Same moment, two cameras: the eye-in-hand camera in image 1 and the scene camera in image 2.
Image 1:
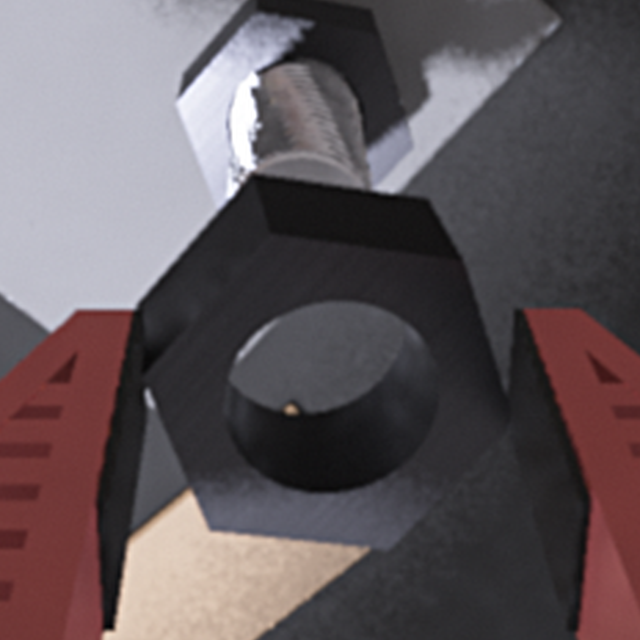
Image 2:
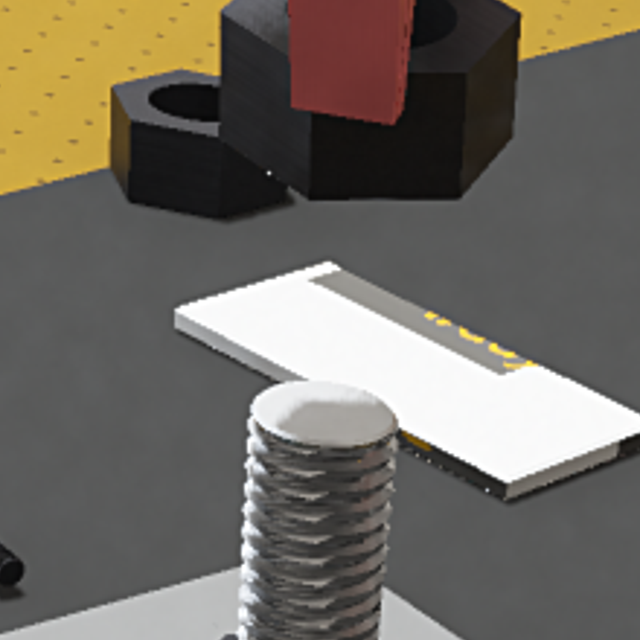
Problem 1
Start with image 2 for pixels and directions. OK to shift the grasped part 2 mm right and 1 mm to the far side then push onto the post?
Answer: No. That move goes the wrong way. Swing the grasped part's tail end 6° to the far side, pivoting on its leading end. Move the grasped part 2 mm left and 1 mm to the far side. Then push it straight on.

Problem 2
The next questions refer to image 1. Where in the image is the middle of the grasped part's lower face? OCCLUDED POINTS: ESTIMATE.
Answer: [308, 325]

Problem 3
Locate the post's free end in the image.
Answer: [301, 225]

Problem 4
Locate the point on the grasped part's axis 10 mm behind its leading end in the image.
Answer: [326, 379]

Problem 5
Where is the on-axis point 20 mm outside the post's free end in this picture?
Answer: [304, 303]

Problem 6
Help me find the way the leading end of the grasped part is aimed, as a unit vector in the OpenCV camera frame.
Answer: [-0.11, -0.43, 0.89]

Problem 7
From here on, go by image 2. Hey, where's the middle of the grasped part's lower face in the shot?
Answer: [367, 140]

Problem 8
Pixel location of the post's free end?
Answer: [324, 410]

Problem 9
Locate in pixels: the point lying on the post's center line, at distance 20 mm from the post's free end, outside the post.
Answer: [337, 231]

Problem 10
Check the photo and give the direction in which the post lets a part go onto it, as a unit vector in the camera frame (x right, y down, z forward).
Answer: [-0.13, 0.81, 0.57]

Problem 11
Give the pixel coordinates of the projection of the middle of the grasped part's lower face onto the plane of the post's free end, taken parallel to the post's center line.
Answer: [346, 414]

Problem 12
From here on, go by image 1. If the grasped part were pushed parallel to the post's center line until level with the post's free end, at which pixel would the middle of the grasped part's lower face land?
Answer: [302, 203]

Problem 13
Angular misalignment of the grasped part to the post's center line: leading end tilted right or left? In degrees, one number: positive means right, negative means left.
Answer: -6

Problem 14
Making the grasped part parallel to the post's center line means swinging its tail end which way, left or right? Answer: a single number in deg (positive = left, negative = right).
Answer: 6
